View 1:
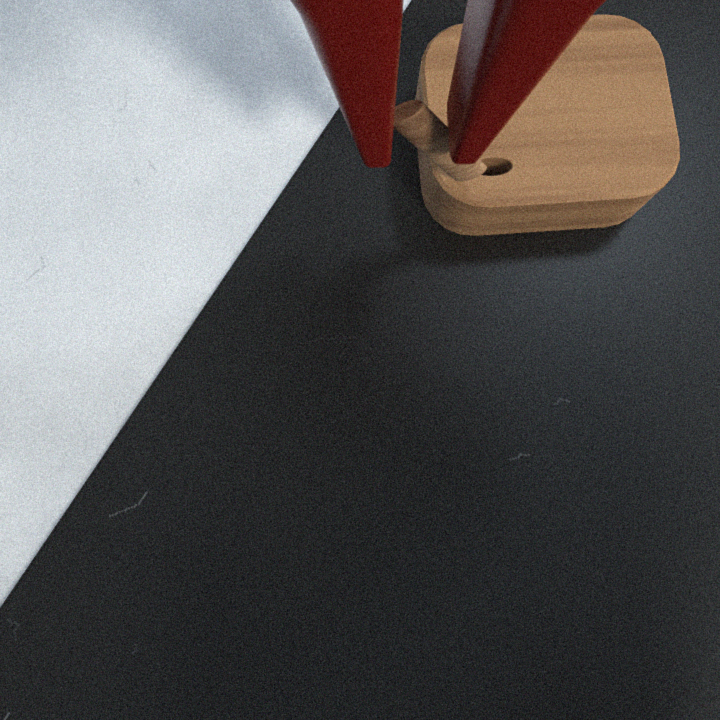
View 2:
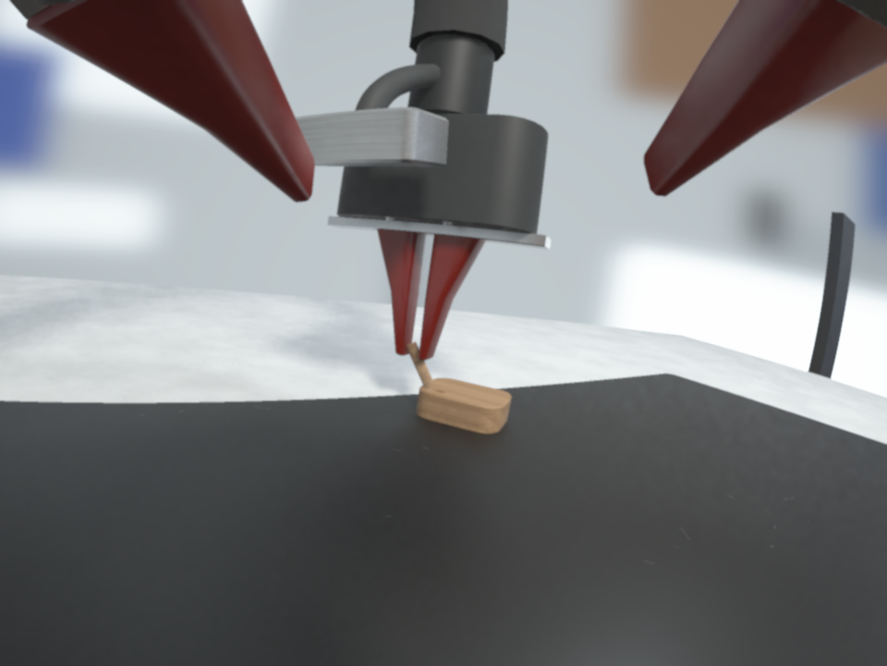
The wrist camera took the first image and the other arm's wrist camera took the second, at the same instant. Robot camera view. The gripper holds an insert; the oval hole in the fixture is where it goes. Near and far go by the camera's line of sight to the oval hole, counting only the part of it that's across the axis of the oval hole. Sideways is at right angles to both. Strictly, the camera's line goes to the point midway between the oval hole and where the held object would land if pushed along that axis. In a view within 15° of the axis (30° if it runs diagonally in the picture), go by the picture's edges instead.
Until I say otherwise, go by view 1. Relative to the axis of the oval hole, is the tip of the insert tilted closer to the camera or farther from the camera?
Farther
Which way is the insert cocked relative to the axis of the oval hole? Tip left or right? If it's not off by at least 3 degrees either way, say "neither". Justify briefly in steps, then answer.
Tip at (469, 172)
20 mm back along its center line: (420, 127)
If it were straight, that would be at (493, 112)
The difference has a component of 62.0 px left
At about 6.08 px/mm, that's 62.0 / 6.08 = 10.2 mm
Its upper end leans asin(10.2 / 20) = 31° that way, so its tip points right
=> Right
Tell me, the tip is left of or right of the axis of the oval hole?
Left
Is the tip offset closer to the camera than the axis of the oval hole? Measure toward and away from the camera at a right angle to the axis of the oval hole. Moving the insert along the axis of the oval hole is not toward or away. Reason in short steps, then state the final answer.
View 1: tip at (469, 172), oval hole at (492, 166)
View 2: tip at (428, 384), oval hole at (438, 390)
Let g be the gap along the axis, d the offset away from view 1's camera, and s the offset to the right in view 1
s ≈ -3.6 mm
In view 1 it looks -2.7 mm out along the axis: 0.51 g + 0.86 d + 0.02 s = -2.7
In view 2 it looks 2.8 mm out along the axis: 0.96 g + 0.2 d - 0.2 s = 2.8
Solving: g = 3.2 mm, d = -5.0 mm
=> Yes
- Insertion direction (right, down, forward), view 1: [-0.01, 0.18, 0.98]
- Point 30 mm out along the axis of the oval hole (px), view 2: (445, 340)
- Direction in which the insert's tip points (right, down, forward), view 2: [0.41, 0.91, -0.06]
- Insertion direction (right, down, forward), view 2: [-0.14, 0.98, 0.16]
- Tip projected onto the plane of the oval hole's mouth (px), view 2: (428, 389)
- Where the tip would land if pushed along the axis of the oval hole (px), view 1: (466, 180)
